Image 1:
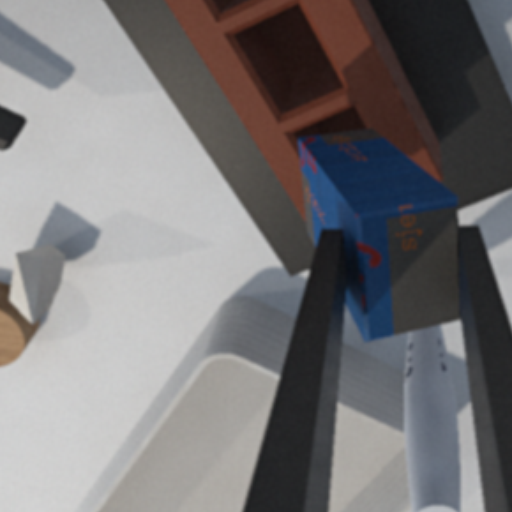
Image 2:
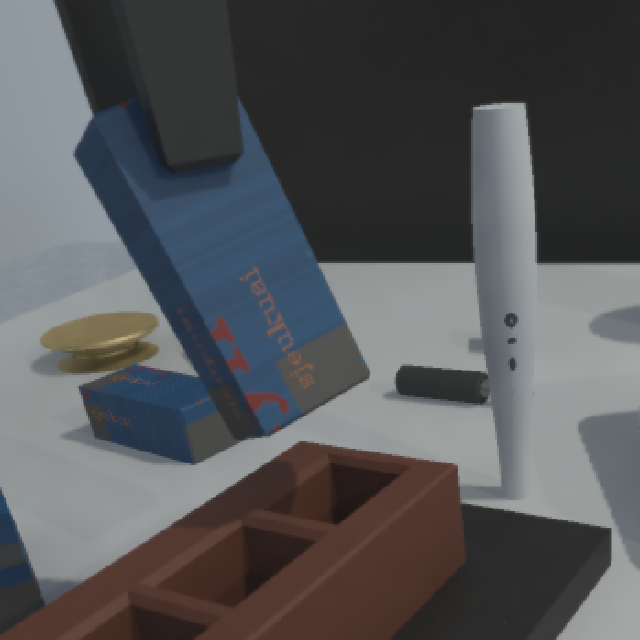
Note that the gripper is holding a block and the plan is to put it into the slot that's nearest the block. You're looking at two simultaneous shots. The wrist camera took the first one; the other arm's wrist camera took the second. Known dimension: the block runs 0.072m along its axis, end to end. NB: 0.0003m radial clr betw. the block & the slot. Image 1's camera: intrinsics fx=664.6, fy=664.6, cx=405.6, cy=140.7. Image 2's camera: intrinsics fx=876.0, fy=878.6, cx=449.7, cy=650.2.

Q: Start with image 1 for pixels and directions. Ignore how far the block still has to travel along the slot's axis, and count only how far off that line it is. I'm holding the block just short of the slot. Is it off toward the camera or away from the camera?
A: It's off toward the camera.
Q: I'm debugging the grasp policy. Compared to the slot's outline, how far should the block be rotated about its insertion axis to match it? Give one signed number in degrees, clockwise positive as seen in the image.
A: -24°
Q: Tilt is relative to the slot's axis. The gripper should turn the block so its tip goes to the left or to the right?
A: So the tip goes to the right.
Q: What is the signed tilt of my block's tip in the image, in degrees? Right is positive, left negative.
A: -16°
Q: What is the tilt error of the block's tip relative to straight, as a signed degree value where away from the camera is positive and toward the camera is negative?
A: +14°
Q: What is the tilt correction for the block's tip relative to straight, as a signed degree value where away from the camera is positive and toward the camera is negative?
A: -14°
